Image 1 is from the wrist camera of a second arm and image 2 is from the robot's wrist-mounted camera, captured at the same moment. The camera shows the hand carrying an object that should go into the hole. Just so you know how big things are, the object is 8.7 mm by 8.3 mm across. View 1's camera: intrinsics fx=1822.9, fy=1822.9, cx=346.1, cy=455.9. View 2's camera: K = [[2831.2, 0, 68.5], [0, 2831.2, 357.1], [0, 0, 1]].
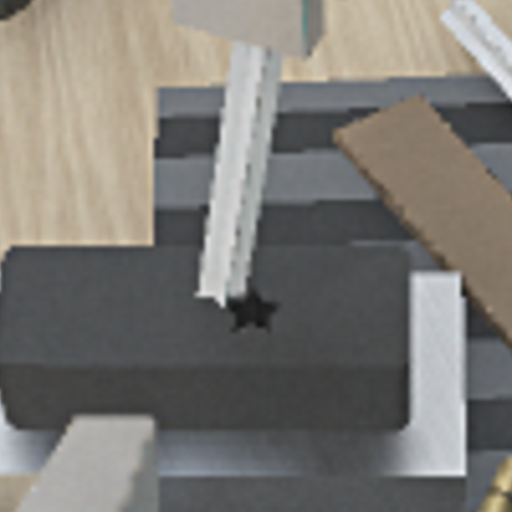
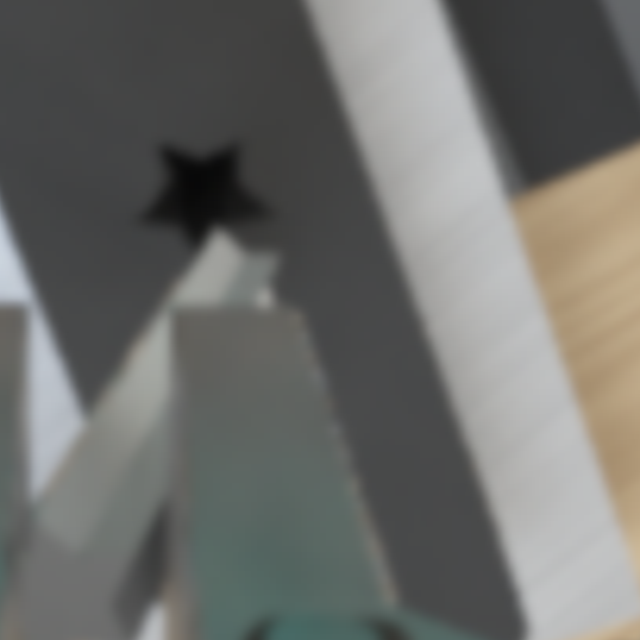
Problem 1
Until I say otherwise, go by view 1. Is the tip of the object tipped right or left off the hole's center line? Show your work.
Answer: Tip at [219, 288]
50 mm back along its center line: [252, 71]
If it were straight, that would be at [197, 86]
The difference has a component of 56.1 px right
At about 6.2 px/mm, that's 56.1 / 6.2 = 9.0 mm
Its rear end leans asin(9.0 / 50) = 10° that way, so its tip points left
Final answer: left

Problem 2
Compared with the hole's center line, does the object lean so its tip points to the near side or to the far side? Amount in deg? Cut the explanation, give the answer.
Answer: 4° to the near side

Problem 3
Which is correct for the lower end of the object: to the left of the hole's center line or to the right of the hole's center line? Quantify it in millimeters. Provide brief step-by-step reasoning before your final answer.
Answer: Tip at [219, 288], hole at [252, 310]
Gap along the axis ≈ 6.6 mm
Pushed straight in, it lands at [222, 311]
Its miss has a component of 30.7 px left
Scale that way ≈ 5.38 px/mm
Offset = 30.7 / 5.38 = 5.7 mm
Final answer: 5.7 mm left

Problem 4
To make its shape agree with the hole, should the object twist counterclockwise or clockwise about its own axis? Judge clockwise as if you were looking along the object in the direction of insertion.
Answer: counterclockwise

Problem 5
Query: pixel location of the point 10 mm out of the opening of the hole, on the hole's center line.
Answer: [249, 275]

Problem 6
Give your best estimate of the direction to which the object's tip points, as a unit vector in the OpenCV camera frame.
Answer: [-0.16, 0.64, 0.75]

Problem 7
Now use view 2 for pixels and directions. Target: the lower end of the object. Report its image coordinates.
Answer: [234, 283]

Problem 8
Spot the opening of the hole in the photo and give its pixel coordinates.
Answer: [203, 197]

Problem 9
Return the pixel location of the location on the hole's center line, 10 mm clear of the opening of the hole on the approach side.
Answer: [206, 234]

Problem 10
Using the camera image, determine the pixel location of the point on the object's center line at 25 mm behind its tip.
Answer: [197, 351]

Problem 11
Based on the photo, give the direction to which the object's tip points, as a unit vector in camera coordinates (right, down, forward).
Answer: [0.16, -0.22, 0.96]

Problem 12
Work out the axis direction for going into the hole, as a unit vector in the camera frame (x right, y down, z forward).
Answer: [0.02, -0.34, 0.94]

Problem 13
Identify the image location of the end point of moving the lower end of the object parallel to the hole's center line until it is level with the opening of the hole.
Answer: [230, 258]
